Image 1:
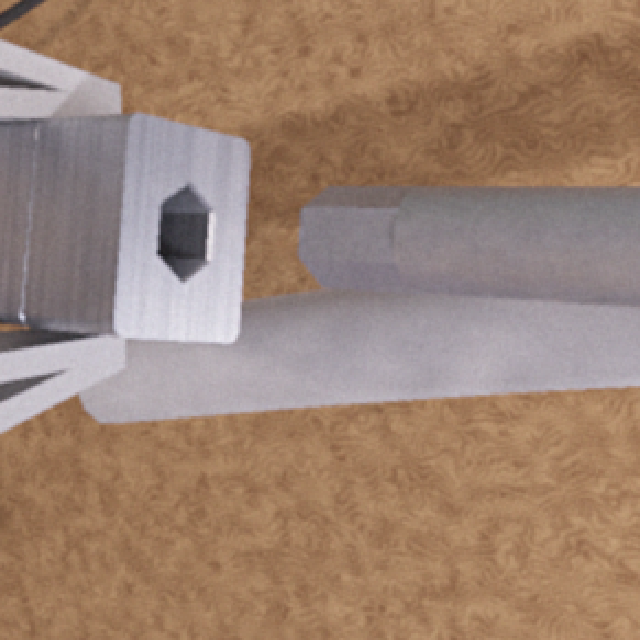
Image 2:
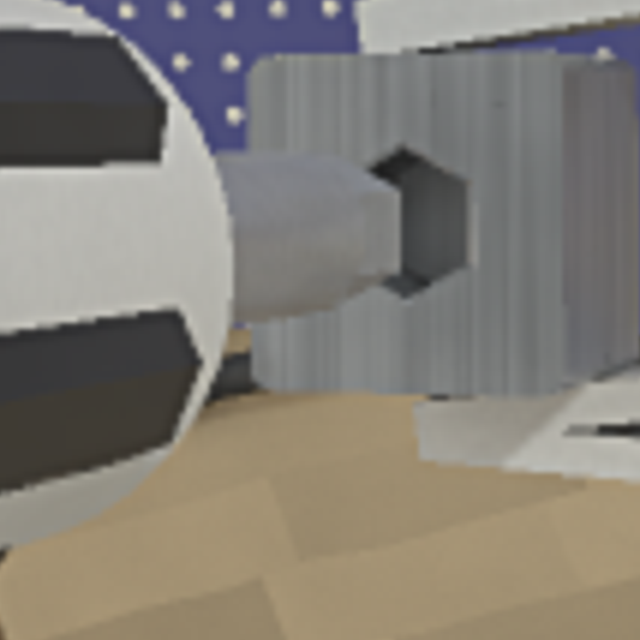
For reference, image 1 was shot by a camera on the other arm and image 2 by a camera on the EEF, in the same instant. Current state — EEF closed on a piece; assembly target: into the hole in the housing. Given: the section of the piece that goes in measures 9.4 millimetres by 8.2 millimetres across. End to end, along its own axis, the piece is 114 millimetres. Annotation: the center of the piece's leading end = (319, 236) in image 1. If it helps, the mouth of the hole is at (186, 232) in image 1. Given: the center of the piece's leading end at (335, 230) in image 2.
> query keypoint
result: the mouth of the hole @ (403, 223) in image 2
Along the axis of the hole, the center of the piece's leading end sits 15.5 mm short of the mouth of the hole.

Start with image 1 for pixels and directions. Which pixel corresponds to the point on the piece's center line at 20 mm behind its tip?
(533, 243)
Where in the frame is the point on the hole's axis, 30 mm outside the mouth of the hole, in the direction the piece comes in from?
(469, 241)
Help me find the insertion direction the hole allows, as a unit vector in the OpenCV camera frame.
[-0.72, 0.01, 0.70]
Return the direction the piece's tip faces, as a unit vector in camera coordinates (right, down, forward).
[-0.72, 0.01, 0.70]
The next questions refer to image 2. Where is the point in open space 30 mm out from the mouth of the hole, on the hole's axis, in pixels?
(262, 237)
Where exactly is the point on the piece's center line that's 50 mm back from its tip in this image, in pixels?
(34, 258)
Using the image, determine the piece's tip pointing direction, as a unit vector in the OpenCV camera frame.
[0.43, -0.01, 0.90]
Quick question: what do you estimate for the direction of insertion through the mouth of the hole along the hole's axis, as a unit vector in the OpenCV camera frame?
[0.43, -0.01, 0.90]
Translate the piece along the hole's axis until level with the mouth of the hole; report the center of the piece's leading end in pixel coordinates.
(403, 223)
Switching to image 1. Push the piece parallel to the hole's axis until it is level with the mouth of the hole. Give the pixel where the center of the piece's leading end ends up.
(186, 232)
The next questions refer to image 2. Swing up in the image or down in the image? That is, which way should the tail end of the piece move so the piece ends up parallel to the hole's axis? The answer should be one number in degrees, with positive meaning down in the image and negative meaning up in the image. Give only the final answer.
0
